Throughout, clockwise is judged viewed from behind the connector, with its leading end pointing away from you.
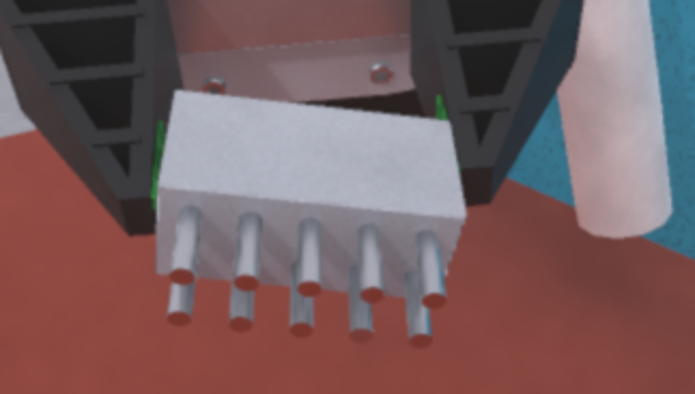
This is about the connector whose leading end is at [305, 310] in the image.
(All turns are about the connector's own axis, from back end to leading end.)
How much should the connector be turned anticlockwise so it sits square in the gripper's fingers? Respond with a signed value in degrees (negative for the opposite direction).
-12

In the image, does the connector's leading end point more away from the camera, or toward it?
Toward
